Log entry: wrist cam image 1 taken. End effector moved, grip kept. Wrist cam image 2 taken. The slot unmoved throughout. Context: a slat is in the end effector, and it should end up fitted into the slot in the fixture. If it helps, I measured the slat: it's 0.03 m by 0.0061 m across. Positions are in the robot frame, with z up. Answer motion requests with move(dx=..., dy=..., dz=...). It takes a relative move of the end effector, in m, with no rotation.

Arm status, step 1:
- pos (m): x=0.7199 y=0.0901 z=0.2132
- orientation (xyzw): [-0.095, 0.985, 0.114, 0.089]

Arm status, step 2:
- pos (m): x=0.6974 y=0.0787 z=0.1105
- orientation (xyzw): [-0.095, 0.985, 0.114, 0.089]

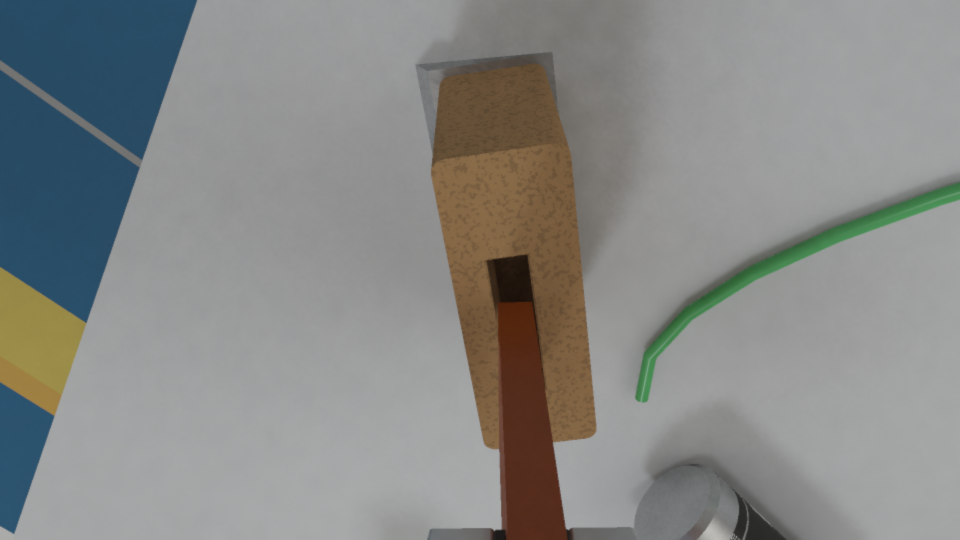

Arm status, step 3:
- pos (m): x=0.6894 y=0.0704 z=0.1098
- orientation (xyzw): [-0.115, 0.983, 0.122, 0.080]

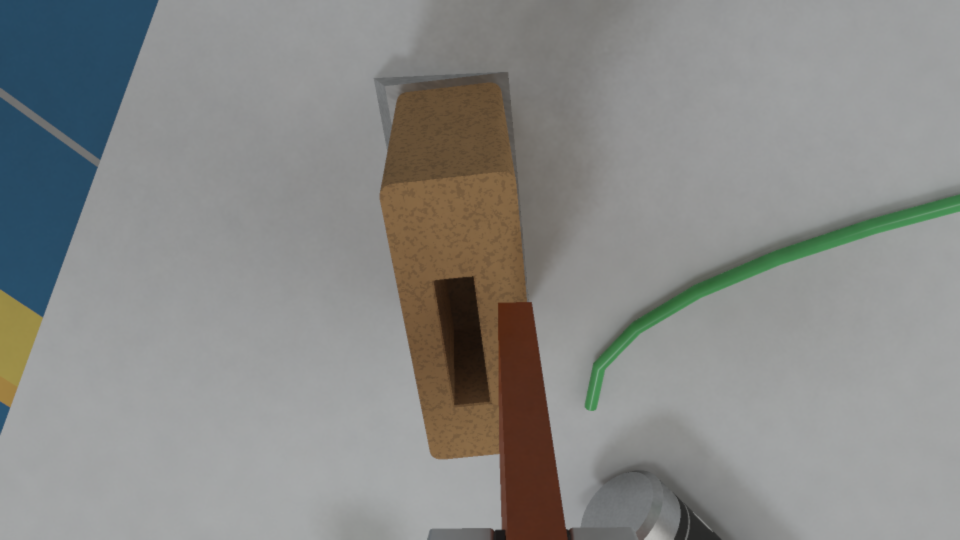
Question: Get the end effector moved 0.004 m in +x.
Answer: move(dx=0.0040, dy=0.0000, dz=0.0000)

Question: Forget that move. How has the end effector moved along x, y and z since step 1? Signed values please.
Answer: x=-0.0305 y=-0.0197 z=-0.1034
